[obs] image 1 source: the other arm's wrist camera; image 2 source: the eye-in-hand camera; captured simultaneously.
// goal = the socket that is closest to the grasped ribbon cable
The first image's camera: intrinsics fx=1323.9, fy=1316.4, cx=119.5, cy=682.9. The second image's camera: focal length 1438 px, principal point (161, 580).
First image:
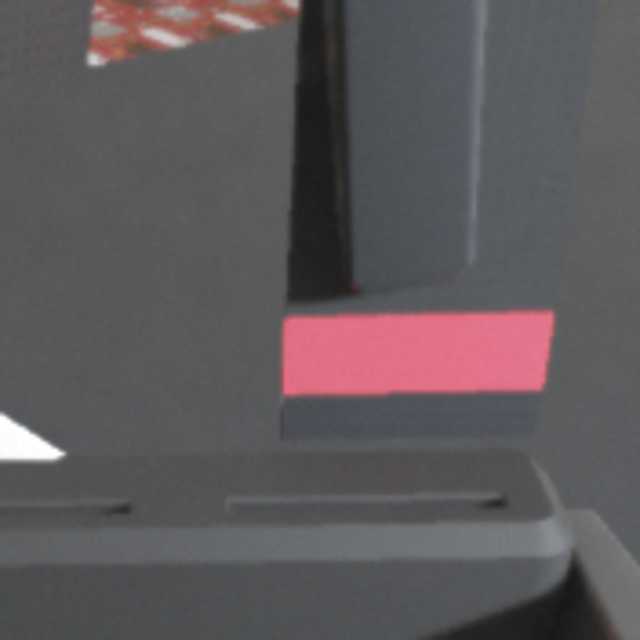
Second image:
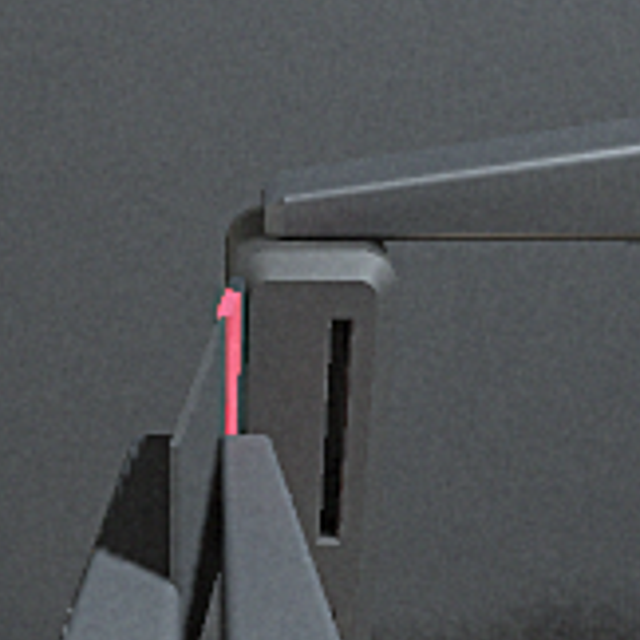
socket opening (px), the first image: (366, 502)
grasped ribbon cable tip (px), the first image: (406, 435)
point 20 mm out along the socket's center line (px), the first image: (395, 251)
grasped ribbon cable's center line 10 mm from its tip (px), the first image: (418, 314)
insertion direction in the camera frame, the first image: [0.02, 0.76, 0.65]
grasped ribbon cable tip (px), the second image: (236, 391)
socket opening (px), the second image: (334, 434)
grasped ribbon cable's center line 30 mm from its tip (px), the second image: (183, 559)
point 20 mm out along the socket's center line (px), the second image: (354, 542)
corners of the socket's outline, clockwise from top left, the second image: (331, 320), (349, 320), (336, 540), (319, 540)
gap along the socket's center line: 1 mm
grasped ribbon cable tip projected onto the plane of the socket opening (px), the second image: (236, 388)
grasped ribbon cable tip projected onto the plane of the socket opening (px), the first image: (405, 444)
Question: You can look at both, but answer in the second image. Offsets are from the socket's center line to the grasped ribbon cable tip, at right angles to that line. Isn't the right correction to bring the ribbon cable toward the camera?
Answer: No
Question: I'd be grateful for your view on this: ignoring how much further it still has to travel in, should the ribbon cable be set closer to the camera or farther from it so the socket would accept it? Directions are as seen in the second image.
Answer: farther
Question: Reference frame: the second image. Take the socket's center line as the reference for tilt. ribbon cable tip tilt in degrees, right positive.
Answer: 8
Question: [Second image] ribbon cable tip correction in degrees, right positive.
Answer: -8
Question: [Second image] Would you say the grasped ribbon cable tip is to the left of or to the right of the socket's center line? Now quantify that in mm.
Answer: left, 8 mm
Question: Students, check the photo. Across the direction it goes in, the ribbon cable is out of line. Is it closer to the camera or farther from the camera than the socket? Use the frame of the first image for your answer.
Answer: Farther
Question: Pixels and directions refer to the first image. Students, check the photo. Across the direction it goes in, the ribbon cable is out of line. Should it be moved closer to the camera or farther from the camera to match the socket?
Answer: Closer
